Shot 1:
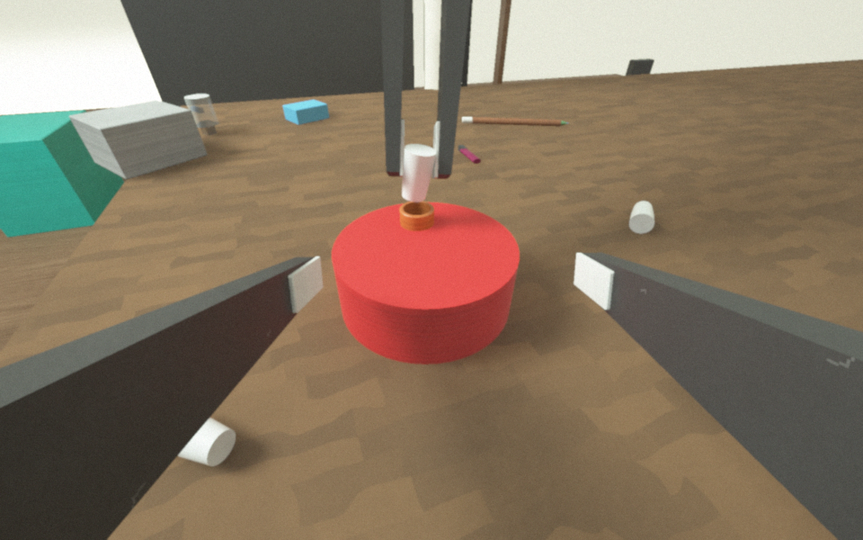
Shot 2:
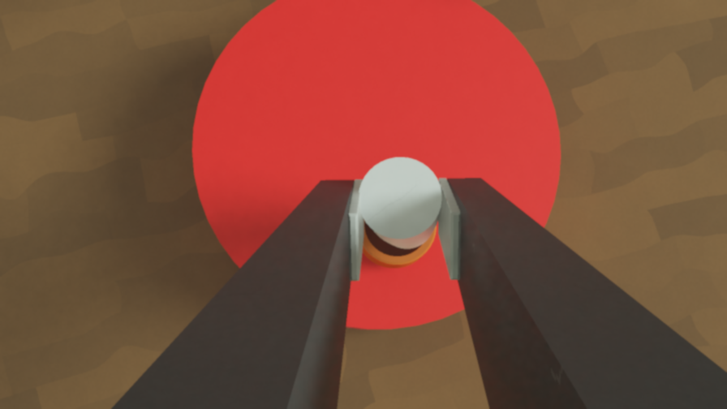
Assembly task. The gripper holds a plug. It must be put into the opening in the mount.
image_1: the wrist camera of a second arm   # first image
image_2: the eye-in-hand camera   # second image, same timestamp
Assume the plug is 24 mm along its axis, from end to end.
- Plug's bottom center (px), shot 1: (413, 196)
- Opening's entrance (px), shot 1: (417, 208)
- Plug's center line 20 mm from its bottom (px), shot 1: (419, 158)
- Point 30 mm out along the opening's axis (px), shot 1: (416, 151)
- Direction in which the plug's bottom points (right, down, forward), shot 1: [-0.16, 0.79, 0.60]
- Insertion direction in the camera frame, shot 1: [-0.01, 0.80, 0.61]
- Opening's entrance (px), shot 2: (396, 224)
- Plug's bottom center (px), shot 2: (406, 221)
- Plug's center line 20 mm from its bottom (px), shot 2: (401, 202)
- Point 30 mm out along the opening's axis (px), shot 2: (411, 197)
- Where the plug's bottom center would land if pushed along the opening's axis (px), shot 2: (403, 226)
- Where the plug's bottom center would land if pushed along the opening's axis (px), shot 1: (413, 208)
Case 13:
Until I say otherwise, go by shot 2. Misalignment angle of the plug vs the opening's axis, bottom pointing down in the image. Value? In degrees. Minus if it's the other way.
0
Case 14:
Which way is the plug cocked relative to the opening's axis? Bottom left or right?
Right
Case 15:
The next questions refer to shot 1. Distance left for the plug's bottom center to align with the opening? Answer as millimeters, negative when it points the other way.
-1.6
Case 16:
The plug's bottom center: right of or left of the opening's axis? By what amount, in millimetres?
Left, 1.6 mm
